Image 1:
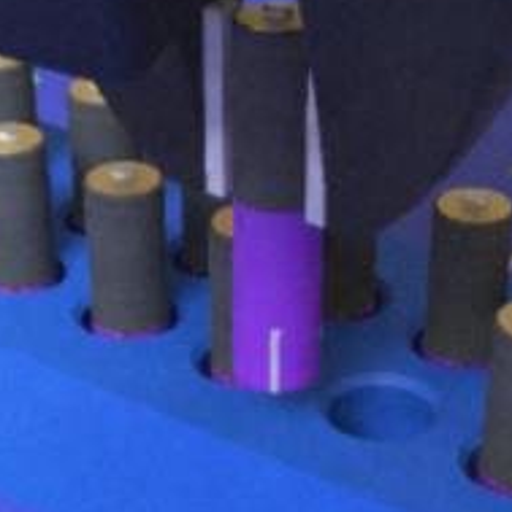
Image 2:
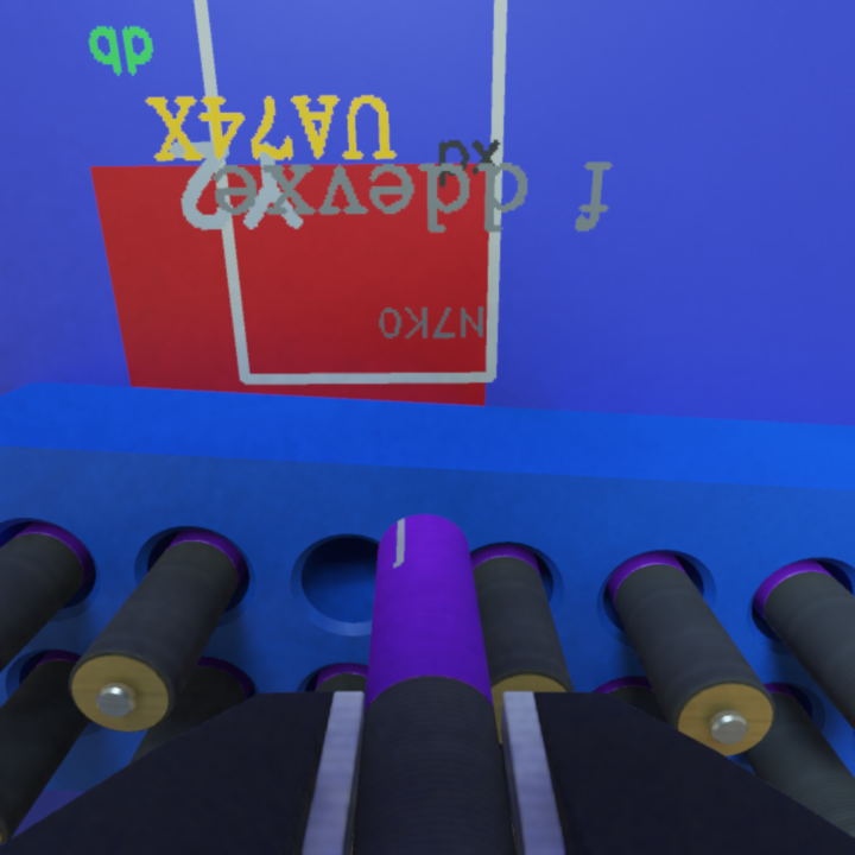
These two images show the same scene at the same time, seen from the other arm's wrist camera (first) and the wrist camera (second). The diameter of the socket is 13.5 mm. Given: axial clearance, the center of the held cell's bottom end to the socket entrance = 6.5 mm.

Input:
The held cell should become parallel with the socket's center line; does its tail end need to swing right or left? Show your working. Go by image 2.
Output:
Leading end at (423, 551)
30 mm back along its center line: (432, 806)
If it were straight, that would be at (416, 790)
The difference has a component of 18.9 px right
At about 14.52 px/mm, that's 18.9 / 14.52 = 1.3 mm
Its tail end leans asin(1.3 / 30) = 2° that way, so its leading end points left
So: Left

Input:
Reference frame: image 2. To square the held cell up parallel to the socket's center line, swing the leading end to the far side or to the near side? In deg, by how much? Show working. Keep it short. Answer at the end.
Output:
Leading end at (423, 551)
30 mm back along its center line: (432, 806)
If it were straight, that would be at (416, 790)
The difference has a component of 16.0 px to the far side
At about 10.71 px/mm, that's 16.0 / 10.71 = 1.5 mm
Its tail end leans asin(1.5 / 30) = 3° that way, so its leading end points to the near side
So: 3° to the far side

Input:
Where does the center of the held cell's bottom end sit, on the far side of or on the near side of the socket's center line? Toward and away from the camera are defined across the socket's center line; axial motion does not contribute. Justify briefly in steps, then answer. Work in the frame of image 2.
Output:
Image 2: leading end at (423, 551), socket at (350, 586)
Image 1: leading end at (276, 373), socket at (381, 406)
Let g be the gap along the axis, d the offset away from image 2's camera, and s the offset to the right in image 2
s ≈ 8.3 mm
In image 2 it looks -5.4 mm out along the axis: 0.59 g + 0.81 d - 0.07 s = -5.4
In image 1 it looks 3.3 mm out along the axis: 0.83 g + 0.45 d + 0.32 s = 3.3
Solving: g = 6.6 mm, d = -10.8 mm
So: Near side

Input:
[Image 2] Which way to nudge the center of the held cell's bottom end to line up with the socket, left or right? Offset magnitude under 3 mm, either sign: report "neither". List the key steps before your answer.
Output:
Leading end at (423, 551), socket at (350, 586)
Gap along the axis ≈ 6.5 mm
Pushed straight in, it lands at (424, 523)
Its miss has a component of 64.7 px right
Scale that way ≈ 7.77 px/mm
Offset = 64.7 / 7.77 = 8.3 mm
So: Left

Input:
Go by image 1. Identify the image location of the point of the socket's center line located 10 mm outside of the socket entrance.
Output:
(385, 338)

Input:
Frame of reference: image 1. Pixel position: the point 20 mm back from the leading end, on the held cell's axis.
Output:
(277, 222)

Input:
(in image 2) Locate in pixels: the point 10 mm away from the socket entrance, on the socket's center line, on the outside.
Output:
(339, 638)

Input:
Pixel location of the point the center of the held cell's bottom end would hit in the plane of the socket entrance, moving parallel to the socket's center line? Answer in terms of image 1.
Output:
(276, 417)

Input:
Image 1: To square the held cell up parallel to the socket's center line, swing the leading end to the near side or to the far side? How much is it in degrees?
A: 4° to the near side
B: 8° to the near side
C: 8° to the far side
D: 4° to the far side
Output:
D

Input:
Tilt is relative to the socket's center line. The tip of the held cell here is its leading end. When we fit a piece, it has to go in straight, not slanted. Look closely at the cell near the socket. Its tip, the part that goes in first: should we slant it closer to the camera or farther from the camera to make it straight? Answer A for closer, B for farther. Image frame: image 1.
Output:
B
